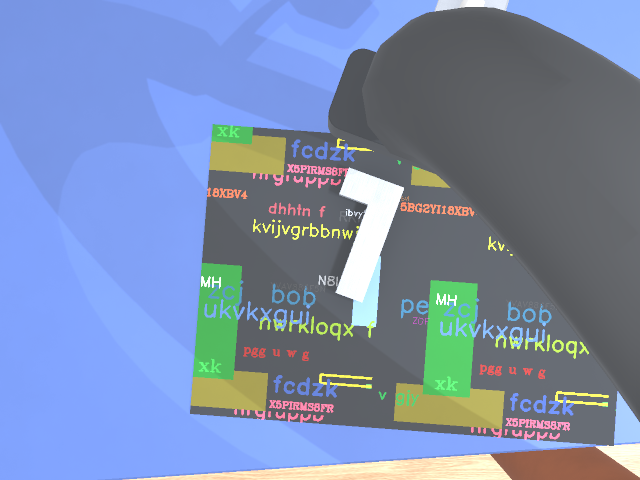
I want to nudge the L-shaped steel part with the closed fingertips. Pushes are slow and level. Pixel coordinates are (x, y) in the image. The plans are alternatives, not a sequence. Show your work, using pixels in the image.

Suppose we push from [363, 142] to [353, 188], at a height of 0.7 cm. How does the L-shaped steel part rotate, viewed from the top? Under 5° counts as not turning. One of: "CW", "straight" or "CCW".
Center of mass: [367, 229]
Looking along the push, its line passes 1.9 cm right of the center of mass.
Pushing on the right turns it counterclockwise.
Answer: CCW

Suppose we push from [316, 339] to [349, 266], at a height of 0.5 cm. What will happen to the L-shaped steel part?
Center of mass: [367, 229]
Looking along the push, its line passes 0.1 cm left of the center of mass.
That leaves almost no lever to turn it.
Answer: It slides along with almost no turn.

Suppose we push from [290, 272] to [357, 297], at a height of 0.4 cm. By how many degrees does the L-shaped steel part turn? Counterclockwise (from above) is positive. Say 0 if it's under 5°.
Center of mass: [367, 229]
Looking along the push, its line passes 5.5 cm right of the center of mass.
Pushing on the right turns it counterclockwise.
Answer: 21

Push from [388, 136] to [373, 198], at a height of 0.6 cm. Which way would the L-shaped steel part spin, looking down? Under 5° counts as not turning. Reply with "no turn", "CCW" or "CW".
Center of mass: [367, 229]
The line of the push goes through the center of mass.
That leaves almost no lever to turn it.
Answer: no turn

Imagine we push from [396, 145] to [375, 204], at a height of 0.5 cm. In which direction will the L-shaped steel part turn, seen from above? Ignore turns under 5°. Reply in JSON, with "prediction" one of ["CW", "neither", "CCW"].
Center of mass: [367, 229]
Looking along the push, its line passes 0.1 cm right of the center of mass.
That leaves almost no lever to turn it.
Answer: {"prediction": "neither"}
